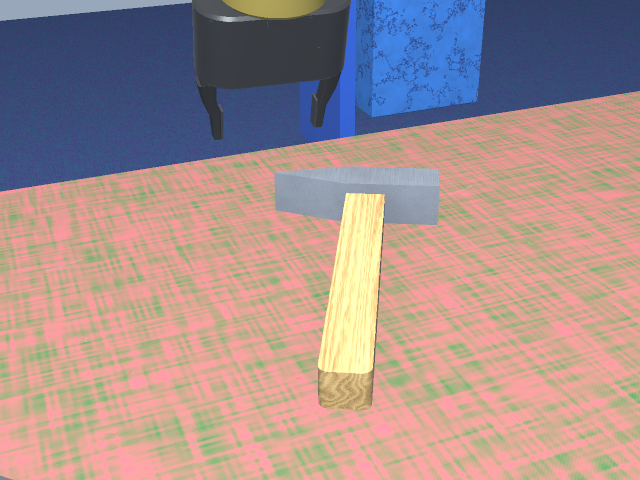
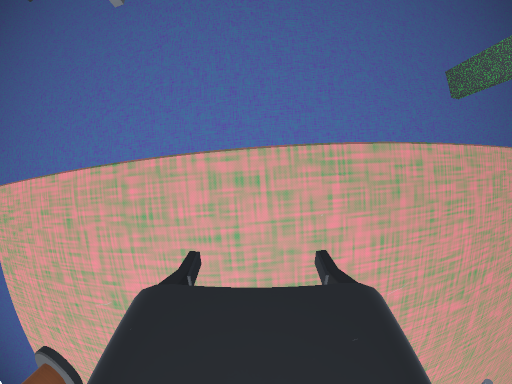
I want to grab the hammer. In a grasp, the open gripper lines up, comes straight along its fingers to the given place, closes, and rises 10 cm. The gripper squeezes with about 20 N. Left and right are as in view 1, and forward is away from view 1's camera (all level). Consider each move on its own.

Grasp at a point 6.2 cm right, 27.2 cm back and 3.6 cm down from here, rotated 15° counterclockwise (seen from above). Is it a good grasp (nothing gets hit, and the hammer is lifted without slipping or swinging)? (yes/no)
no

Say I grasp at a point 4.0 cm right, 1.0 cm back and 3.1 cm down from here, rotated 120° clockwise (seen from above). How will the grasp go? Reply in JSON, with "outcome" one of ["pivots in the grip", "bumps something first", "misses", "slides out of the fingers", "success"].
{"outcome": "bumps something first"}

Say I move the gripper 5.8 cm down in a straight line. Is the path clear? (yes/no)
no

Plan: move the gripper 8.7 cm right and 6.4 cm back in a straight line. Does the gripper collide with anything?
No
